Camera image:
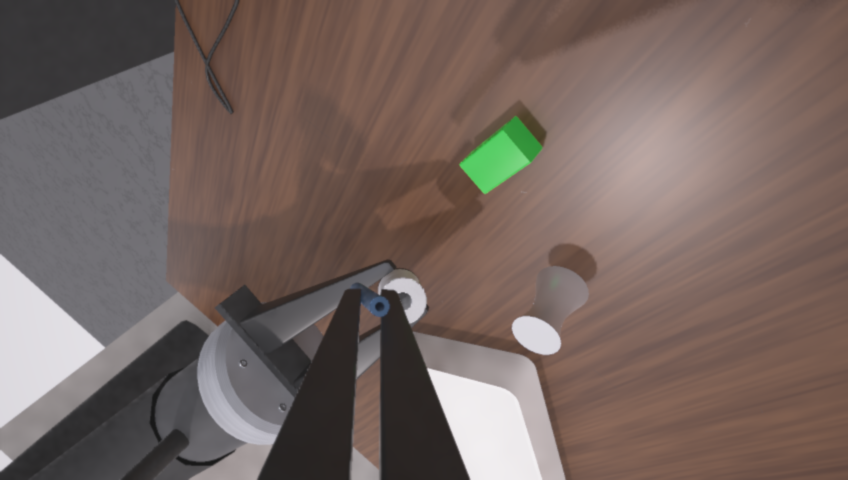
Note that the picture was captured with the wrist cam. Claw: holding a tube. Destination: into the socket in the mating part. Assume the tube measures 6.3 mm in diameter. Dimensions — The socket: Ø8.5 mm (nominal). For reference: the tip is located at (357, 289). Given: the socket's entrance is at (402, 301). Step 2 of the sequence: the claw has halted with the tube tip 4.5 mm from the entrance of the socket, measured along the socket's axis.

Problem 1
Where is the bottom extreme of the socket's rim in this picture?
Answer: (402, 310)

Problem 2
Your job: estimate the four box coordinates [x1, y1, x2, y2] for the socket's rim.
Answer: [393, 292, 412, 310]

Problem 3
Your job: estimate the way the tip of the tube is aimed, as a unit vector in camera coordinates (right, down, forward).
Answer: [-0.24, 0.01, 0.97]

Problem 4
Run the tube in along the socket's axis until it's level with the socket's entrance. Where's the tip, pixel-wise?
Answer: (357, 287)

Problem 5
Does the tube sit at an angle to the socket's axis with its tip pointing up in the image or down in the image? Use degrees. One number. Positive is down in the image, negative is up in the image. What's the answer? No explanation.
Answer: 6

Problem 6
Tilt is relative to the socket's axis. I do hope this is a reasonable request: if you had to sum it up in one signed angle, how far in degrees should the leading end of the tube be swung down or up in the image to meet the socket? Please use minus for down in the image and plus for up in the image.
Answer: +6°

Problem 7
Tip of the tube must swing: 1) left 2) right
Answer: 2

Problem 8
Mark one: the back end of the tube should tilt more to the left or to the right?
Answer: left

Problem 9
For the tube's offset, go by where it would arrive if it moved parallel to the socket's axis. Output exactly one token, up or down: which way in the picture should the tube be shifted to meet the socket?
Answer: down
